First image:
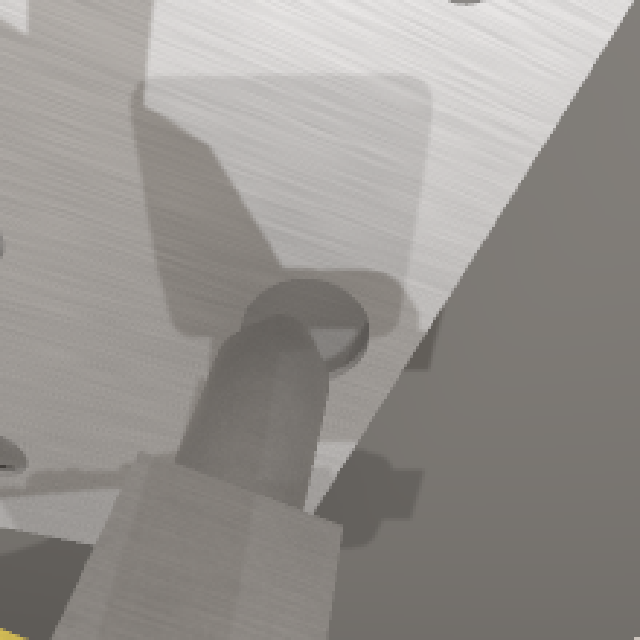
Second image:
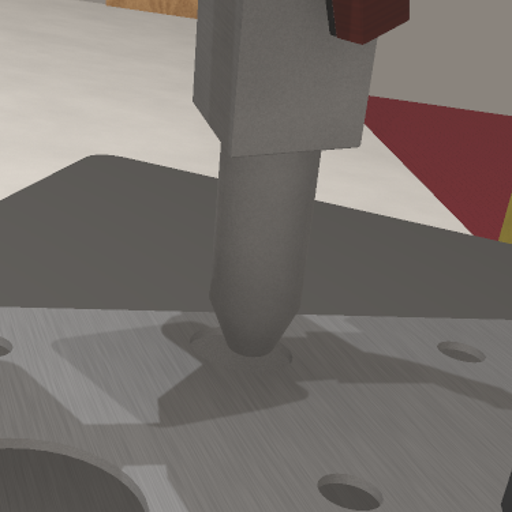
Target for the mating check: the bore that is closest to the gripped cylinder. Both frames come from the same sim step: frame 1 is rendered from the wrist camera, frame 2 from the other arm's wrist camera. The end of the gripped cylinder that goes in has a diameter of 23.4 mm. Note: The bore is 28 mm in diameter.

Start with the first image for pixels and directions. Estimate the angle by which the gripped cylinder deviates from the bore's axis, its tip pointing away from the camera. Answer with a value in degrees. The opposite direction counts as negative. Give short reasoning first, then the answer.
Tip at (282, 343)
50 mm back along its center line: (235, 500)
If it were straight, that would be at (270, 541)
The difference has a component of 32.4 px nearer to the camera
At about 3.24 px/mm, that's 32.4 / 3.24 = 10.0 mm
Its tail end leans asin(10.0 / 50) = 12° that way, so its tip points further from the camera
Answer: +12

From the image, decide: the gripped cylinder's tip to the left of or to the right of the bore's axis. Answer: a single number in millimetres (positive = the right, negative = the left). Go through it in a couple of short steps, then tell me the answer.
Tip at (282, 343), bore at (305, 335)
Gap along the axis ≈ 4.3 mm
Pushed straight in, it lands at (283, 329)
Its miss has a component of 22.4 px to the left
Scale that way ≈ 4.59 px/mm
Offset = 22.4 / 4.59 = 4.9 mm
Answer: -4.9

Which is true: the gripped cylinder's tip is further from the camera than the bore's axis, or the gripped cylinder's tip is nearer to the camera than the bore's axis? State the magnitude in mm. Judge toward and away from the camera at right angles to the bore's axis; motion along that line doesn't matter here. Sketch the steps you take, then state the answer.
The first image: tip at (282, 343), bore at (305, 335)
The second image: tip at (250, 342), bore at (241, 348)
Let g be the gap along the axis, d the offset away from the first image's camera, and s the offset to the right in the first image
s ≈ -4.9 mm
In the first image it looks 1.7 mm out along the axis: 0.66 g + 0.75 d + 0.02 s = 1.7
In the second image it looks 2.1 mm out along the axis: 0.92 g + 0.26 d + 0.31 s = 2.1
Solving: g = 4.3 mm, d = -1.4 mm
Answer: nearer, 1.4 mm

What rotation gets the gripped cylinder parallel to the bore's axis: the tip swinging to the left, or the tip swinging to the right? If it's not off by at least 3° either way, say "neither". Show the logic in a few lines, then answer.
Tip at (282, 343)
50 mm back along its center line: (235, 500)
If it were straight, that would be at (270, 541)
The difference has a component of 35.6 px to the left
At about 5.74 px/mm, that's 35.6 / 5.74 = 6.2 mm
Its tail end leans asin(6.2 / 50) = 7° that way, so its tip points to the right
Answer: left
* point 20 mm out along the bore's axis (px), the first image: (303, 404)
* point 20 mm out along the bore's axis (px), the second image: (254, 280)
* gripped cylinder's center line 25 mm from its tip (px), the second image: (258, 262)
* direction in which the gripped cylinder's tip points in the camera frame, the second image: [-0.04, 0.83, 0.56]
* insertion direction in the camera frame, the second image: [-0.15, 0.92, 0.36]
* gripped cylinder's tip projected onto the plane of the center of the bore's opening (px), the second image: (247, 357)

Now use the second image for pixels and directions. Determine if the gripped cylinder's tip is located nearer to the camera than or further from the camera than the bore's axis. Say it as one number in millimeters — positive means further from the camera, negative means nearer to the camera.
-4.6

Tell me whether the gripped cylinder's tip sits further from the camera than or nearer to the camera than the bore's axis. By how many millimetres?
nearer, 4.6 mm
